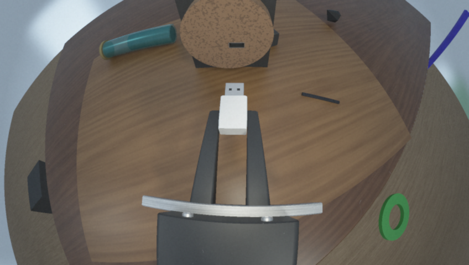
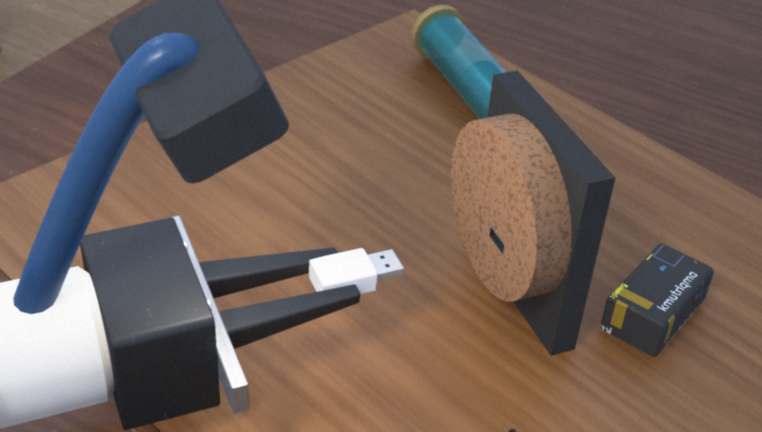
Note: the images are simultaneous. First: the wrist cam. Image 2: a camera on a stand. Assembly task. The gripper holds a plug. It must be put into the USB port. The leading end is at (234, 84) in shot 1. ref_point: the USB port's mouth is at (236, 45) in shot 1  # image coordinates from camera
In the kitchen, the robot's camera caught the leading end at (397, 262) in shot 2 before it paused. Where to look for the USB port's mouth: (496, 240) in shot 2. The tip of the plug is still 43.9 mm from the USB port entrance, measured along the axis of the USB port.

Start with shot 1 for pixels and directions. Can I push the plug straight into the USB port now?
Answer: Yes. It's lined up and straight, so guide it straight in.
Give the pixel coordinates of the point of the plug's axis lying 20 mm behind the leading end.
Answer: (233, 110)
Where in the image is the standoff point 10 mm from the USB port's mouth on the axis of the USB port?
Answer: (236, 52)
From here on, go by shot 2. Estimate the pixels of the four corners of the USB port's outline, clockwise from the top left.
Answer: (490, 226), (504, 245), (502, 254), (489, 235)
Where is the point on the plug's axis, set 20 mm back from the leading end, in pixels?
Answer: (350, 273)
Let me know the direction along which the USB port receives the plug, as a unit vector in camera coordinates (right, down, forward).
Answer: [0.93, -0.19, 0.32]
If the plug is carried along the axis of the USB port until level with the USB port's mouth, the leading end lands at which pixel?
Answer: (496, 240)
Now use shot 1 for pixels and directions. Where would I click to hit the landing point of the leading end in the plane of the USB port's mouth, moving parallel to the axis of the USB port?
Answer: (236, 45)
